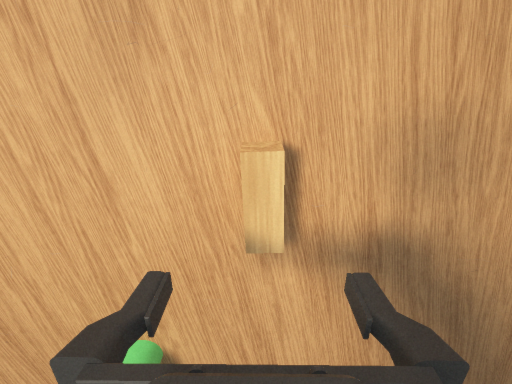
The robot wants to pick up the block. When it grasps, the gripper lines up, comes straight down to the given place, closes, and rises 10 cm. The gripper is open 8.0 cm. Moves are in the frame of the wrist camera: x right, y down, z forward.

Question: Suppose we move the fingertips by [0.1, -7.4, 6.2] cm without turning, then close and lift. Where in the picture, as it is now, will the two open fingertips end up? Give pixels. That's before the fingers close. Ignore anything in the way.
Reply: [202, 144] and [317, 144]

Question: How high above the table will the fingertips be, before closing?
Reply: 1.1 cm

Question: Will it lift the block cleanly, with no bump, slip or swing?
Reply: Yes.

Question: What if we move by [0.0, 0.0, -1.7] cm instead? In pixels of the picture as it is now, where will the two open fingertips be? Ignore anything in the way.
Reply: [159, 294] and [358, 295]

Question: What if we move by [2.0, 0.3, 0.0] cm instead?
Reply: [215, 286] and [388, 287]
